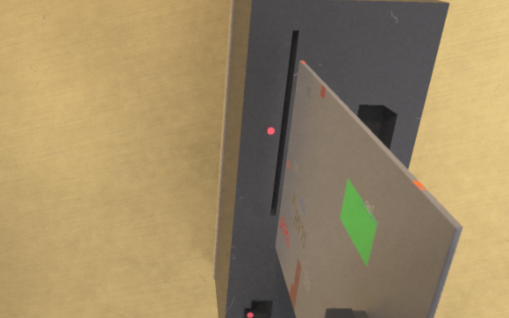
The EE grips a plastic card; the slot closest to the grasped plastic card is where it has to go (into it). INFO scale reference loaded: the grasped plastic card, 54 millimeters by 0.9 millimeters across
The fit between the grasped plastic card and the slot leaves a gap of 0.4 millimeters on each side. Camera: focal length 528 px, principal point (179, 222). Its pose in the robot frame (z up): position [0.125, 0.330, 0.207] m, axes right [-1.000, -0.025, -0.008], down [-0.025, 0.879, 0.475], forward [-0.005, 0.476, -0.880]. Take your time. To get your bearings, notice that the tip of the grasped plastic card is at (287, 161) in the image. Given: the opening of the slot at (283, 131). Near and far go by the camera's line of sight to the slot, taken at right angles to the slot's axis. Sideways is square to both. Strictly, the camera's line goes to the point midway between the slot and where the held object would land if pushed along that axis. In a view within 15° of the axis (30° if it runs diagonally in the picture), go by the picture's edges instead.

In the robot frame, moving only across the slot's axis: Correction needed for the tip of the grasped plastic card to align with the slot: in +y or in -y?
-y
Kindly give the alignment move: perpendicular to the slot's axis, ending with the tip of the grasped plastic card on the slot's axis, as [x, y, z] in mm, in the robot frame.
[0.0, -5.1, 0.0]
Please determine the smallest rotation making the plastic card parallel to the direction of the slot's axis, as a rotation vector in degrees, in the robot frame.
[0, 0, 0]
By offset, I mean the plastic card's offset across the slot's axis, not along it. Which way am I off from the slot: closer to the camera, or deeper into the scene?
Deeper into the scene.
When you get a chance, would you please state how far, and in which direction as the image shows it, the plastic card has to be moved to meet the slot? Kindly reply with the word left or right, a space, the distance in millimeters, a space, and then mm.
right 2.6 mm
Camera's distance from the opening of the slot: 15.7 cm
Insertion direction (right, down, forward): [0.01, -0.48, 0.88]
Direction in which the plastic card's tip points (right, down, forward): [0.01, -0.48, 0.88]
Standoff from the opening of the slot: 10.7 mm
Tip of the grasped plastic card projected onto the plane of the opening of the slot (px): (281, 147)
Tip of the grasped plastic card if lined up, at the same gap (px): (290, 143)
